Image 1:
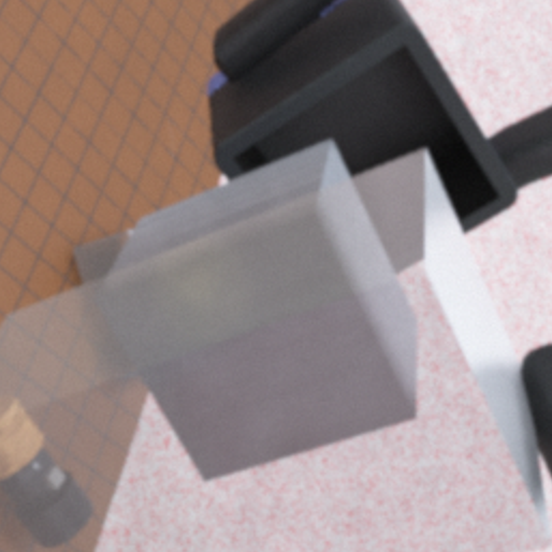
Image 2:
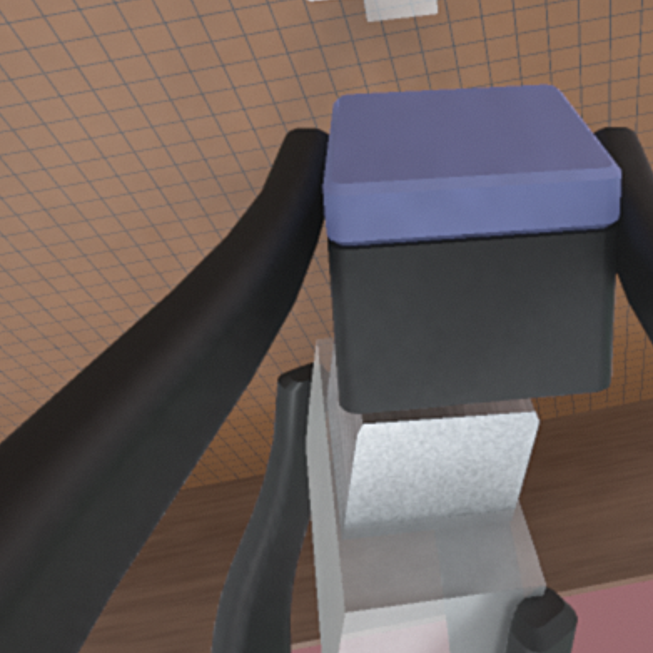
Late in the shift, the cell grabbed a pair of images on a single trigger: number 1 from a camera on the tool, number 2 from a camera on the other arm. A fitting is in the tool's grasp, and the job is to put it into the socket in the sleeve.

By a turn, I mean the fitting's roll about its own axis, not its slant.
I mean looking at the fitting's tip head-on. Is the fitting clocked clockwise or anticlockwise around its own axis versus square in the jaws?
Clockwise
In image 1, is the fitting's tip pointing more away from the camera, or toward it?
Away
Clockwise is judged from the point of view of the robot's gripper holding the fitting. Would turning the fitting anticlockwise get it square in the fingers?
No
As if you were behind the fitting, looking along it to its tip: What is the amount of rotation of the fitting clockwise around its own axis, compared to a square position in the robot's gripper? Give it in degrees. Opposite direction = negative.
-27
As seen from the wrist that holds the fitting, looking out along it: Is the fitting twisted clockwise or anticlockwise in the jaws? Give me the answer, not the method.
Anticlockwise
